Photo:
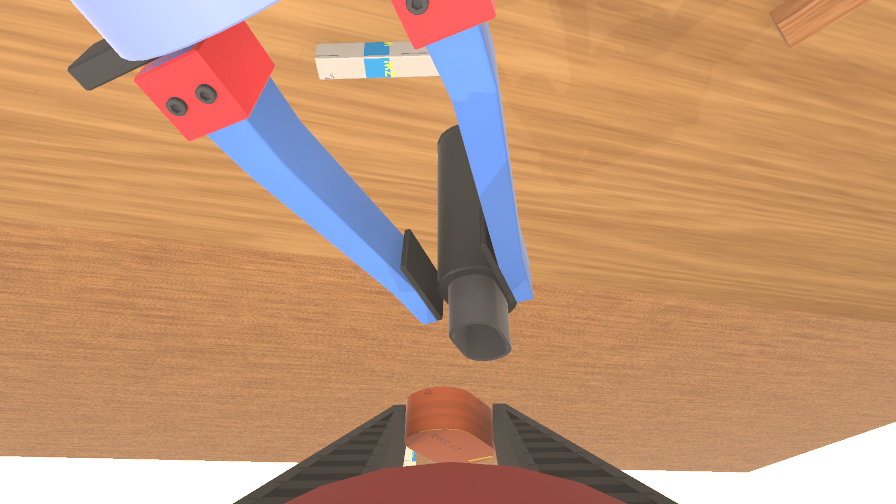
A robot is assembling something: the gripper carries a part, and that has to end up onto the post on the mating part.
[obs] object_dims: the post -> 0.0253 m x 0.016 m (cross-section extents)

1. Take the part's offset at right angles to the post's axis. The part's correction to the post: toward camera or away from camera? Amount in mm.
Toward camera, 3.4 mm.

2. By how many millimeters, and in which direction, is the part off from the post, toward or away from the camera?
3.4 mm away from the camera

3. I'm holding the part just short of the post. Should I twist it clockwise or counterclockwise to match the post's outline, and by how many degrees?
Clockwise, 7.0 degrees.

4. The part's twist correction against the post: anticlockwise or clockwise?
The twist correction is clockwise.

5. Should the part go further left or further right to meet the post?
right

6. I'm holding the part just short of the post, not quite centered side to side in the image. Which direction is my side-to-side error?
Leftward.

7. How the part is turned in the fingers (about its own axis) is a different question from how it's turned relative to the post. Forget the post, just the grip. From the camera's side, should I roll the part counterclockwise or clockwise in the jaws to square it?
clockwise

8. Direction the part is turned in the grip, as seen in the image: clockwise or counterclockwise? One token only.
counterclockwise

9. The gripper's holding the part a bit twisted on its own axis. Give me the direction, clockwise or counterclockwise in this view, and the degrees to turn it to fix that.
Clockwise, 29.6°
